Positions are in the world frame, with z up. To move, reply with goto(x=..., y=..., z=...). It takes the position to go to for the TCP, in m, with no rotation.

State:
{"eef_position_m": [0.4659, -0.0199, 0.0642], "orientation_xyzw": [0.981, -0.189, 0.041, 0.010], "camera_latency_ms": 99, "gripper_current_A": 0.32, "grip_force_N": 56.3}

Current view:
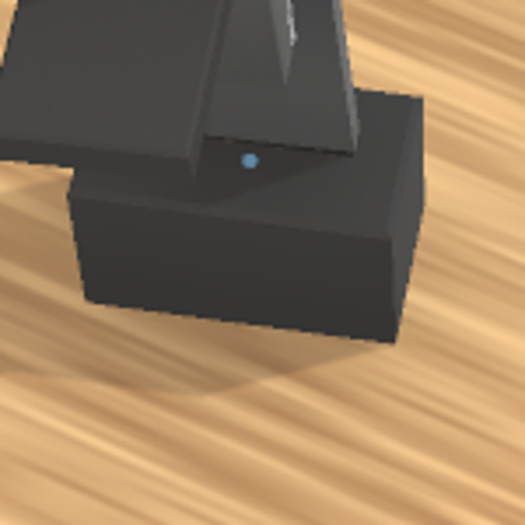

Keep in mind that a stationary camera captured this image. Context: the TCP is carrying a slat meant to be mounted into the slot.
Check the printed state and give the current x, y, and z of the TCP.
[0.4659, -0.0199, 0.0642]
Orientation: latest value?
[0.981, -0.189, 0.041, 0.010]
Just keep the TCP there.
goto(x=0.4659, y=-0.0199, z=0.0642)
